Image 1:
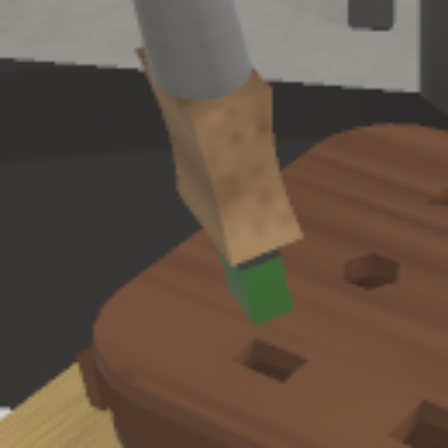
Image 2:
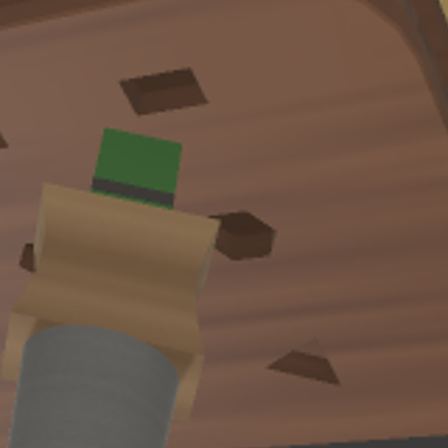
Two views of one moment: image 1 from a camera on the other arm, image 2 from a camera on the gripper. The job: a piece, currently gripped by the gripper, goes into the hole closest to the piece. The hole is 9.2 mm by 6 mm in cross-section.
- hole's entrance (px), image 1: (269, 360)
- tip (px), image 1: (261, 301)
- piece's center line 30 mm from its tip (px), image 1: (205, 87)
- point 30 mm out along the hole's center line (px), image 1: (246, 163)
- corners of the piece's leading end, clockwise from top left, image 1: (231, 292), (267, 278), (292, 310), (255, 326)
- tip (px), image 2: (139, 153)
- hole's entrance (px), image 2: (163, 92)
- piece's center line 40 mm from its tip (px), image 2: (88, 429)
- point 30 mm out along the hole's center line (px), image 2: (123, 291)
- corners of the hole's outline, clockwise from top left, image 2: (117, 81), (190, 67), (209, 103), (137, 116)
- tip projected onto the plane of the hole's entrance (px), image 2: (153, 86)
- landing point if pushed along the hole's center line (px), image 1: (269, 366)
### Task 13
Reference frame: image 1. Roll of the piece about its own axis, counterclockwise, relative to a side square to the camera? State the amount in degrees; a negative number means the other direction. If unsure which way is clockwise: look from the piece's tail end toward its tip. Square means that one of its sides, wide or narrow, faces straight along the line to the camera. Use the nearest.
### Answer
14
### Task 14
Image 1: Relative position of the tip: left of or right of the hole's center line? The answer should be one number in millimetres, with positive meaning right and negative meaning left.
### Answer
-0.1
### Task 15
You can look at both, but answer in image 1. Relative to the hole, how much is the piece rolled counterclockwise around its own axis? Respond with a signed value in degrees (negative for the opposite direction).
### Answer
-30
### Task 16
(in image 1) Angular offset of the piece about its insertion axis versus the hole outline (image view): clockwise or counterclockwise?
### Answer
clockwise
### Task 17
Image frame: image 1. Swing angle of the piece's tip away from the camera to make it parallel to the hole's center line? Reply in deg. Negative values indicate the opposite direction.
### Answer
-1
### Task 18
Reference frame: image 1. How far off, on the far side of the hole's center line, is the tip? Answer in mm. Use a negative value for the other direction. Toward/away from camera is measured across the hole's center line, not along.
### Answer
-1.3
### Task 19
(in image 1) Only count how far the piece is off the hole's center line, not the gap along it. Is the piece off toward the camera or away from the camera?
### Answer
toward the camera
